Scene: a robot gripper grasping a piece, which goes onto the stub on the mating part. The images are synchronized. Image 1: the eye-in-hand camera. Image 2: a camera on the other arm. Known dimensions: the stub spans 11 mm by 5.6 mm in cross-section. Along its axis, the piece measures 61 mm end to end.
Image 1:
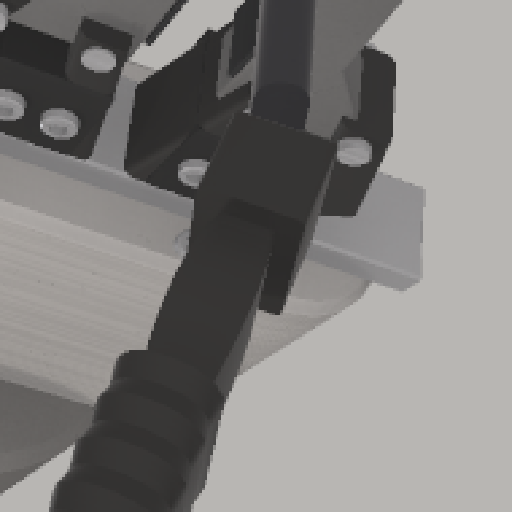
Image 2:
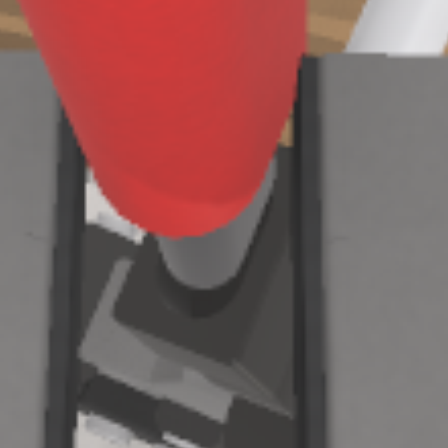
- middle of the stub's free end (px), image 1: (277, 119)
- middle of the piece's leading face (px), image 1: (275, 176)
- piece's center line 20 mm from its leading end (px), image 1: (204, 334)
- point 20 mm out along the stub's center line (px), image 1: (264, 281)
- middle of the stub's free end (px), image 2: (219, 209)
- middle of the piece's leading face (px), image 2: (214, 236)
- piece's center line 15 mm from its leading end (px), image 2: (267, 292)
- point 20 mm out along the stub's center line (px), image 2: (228, 259)
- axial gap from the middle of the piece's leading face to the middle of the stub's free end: 6.8 mm
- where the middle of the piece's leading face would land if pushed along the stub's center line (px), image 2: (210, 218)
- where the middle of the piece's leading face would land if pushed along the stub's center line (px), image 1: (279, 125)

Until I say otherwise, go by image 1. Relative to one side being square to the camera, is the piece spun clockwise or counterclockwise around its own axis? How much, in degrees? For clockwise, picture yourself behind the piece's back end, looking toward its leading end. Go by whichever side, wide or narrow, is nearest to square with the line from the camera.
7.1° counterclockwise

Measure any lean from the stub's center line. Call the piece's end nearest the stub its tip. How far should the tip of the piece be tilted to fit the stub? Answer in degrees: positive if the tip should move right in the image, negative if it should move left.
-15.1°

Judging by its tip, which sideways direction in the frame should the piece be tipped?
Left

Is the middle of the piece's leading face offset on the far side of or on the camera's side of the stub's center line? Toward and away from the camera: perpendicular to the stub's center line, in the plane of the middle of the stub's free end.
far side

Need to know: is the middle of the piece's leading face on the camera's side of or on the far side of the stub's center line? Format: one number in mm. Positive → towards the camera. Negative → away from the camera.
-0.8
